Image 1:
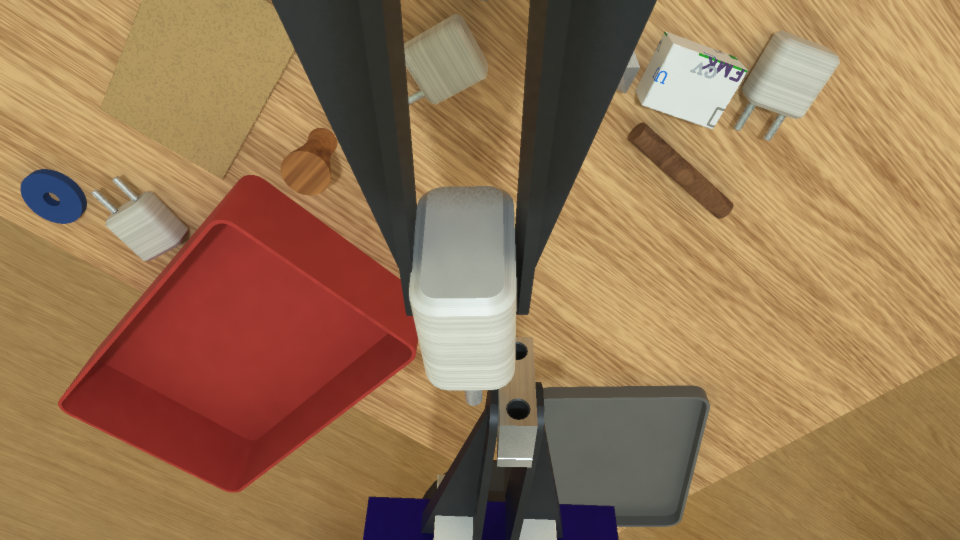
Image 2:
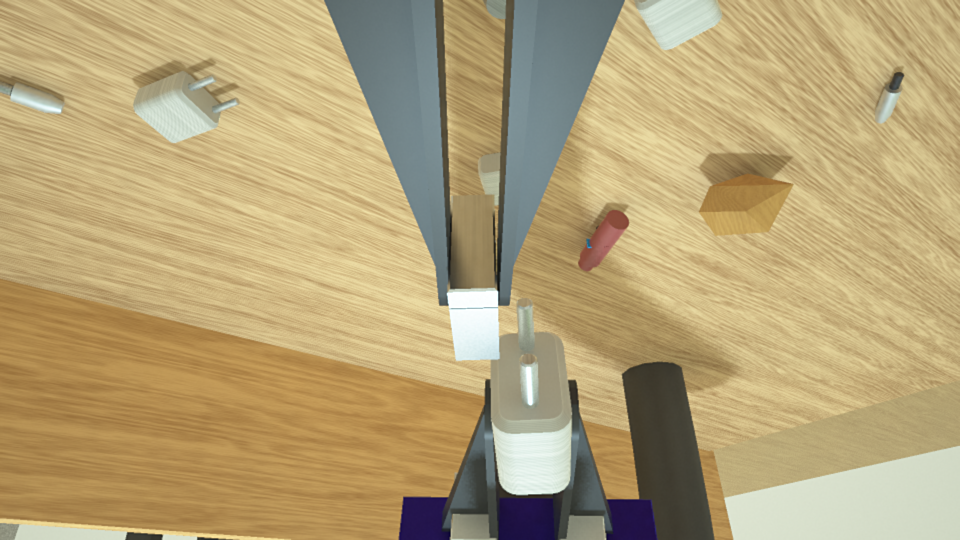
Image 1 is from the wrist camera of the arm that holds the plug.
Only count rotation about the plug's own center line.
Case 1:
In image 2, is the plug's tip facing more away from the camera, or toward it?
toward
